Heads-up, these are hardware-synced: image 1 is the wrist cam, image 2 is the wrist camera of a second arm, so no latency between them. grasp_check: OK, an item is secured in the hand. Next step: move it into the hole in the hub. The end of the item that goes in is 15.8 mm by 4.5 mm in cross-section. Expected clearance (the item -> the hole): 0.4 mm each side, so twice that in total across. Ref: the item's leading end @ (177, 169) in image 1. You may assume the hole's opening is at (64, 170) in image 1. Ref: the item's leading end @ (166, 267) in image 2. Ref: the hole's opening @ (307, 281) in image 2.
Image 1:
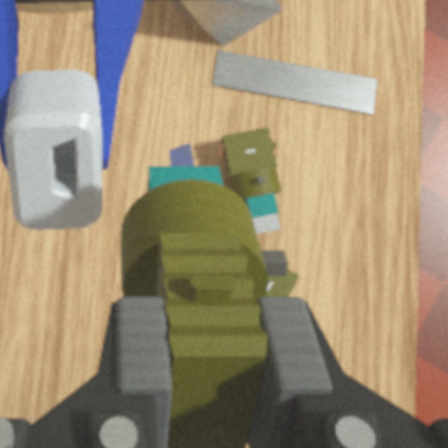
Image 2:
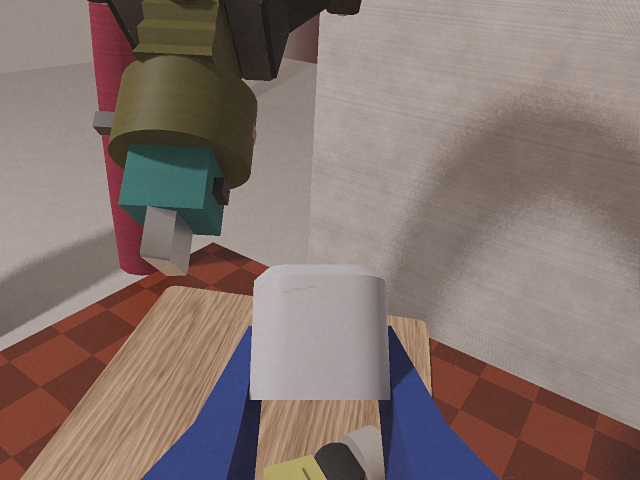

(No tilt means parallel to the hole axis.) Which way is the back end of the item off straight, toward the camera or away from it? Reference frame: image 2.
Toward the camera, by 1.5°.
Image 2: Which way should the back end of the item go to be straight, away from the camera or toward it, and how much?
Away from the camera, 1.5 degrees.
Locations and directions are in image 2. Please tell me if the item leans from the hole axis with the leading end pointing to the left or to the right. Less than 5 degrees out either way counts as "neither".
neither
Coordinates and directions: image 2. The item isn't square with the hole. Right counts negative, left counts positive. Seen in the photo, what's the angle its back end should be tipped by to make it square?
3.1°
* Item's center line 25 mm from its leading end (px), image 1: (189, 250)
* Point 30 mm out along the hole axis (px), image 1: (64, 271)
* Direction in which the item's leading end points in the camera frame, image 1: [0.00, -0.56, 0.83]
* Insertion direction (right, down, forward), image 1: [-0.06, -0.57, 0.82]
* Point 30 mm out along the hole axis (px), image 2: (309, 133)
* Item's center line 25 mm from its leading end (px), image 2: (185, 142)
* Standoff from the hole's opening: 2.3 mm
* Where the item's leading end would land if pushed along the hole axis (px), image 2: (165, 280)
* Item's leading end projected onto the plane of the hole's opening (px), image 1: (176, 163)
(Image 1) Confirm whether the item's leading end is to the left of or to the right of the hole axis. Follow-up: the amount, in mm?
25.5 mm right
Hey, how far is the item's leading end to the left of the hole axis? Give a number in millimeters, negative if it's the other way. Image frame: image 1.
-25.5
